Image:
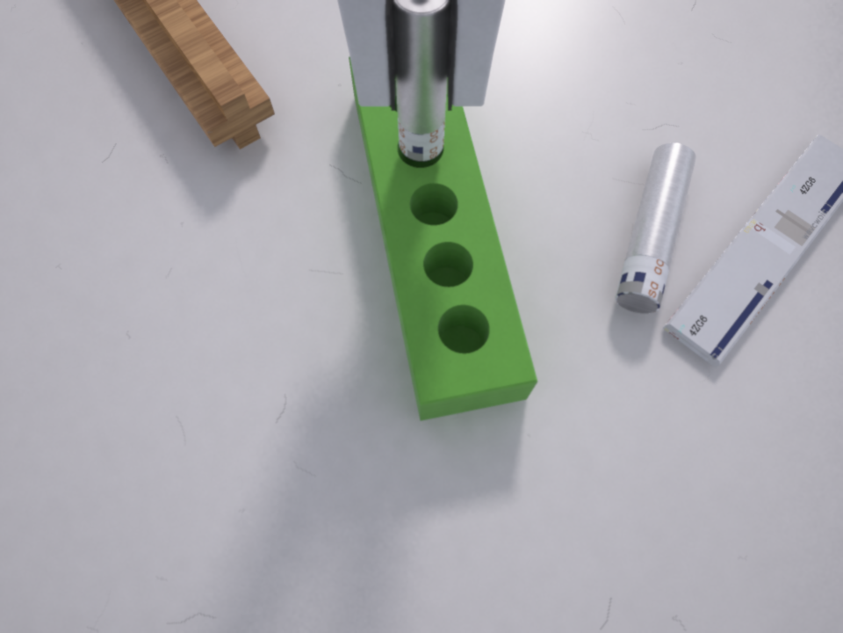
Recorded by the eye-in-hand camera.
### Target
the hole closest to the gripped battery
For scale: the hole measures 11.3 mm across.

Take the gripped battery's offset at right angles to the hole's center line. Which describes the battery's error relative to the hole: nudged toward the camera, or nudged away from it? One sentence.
It's nudged toward the camera.
